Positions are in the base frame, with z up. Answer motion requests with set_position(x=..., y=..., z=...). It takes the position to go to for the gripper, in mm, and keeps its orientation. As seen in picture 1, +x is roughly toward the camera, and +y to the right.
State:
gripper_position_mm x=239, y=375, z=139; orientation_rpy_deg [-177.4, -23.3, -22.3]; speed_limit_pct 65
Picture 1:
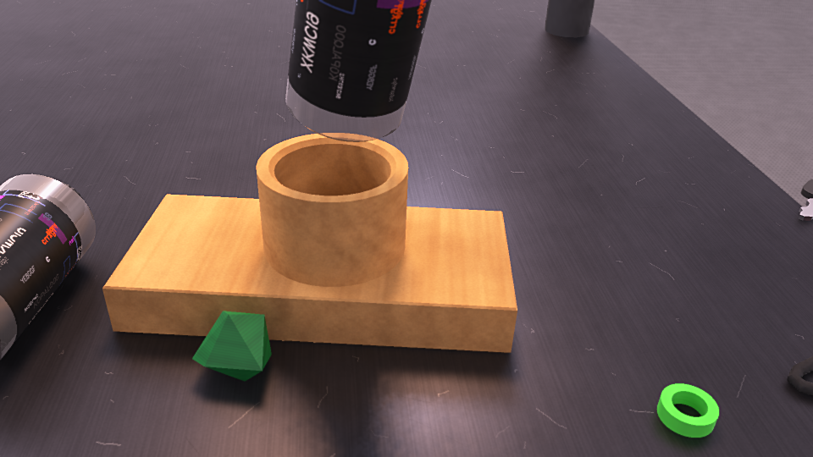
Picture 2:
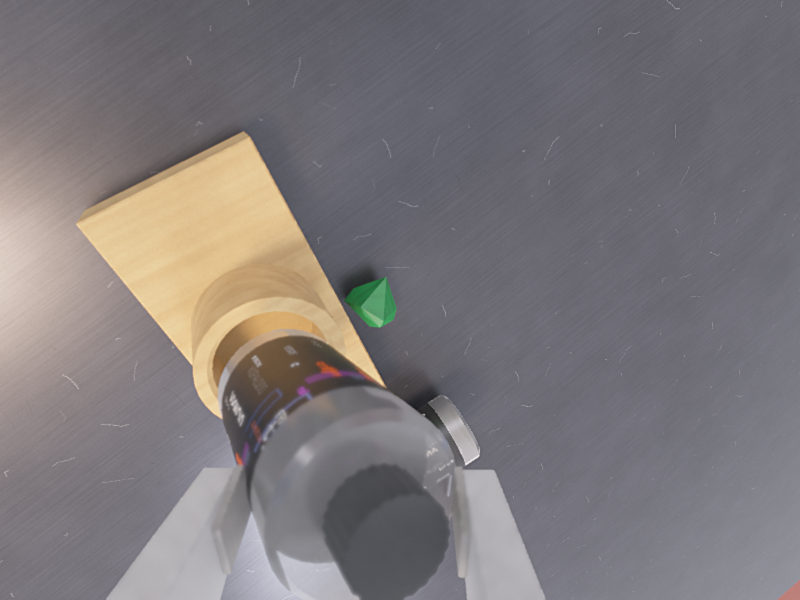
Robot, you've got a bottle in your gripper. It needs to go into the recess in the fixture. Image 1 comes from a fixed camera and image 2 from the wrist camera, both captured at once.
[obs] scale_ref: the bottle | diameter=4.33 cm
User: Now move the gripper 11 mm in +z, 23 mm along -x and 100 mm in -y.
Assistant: set_position(x=216, y=275, z=150)
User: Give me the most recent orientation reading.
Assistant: [-177.4, -23.3, -22.3]
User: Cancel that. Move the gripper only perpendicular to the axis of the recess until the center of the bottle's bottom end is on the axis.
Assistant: set_position(x=237, y=370, z=139)
